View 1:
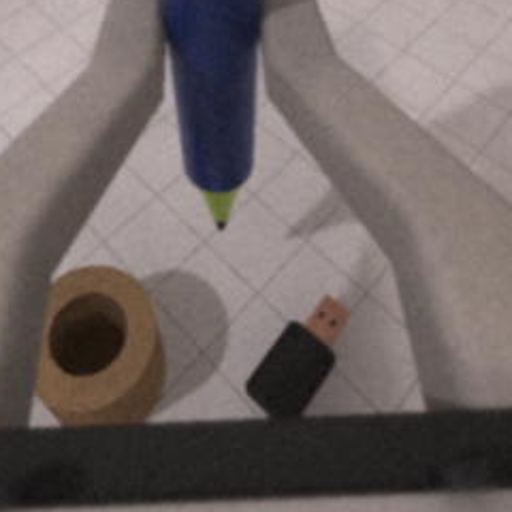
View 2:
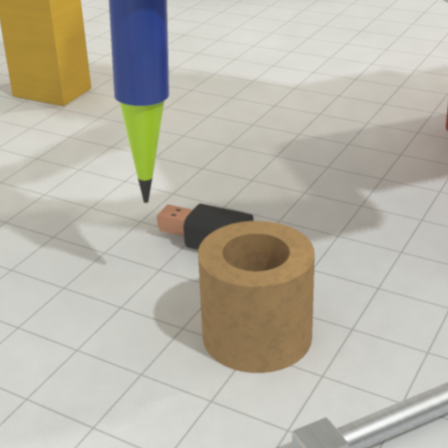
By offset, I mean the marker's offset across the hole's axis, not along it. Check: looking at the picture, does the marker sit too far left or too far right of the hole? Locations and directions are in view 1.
Too far right
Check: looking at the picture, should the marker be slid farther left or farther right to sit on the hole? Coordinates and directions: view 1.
Farther left
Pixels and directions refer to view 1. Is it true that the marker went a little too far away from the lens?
Yes
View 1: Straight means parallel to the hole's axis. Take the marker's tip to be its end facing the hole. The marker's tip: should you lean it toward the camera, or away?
toward
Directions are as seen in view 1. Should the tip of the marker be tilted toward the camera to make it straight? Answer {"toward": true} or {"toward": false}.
{"toward": true}
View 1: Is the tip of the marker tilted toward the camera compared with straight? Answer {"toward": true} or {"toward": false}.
{"toward": false}
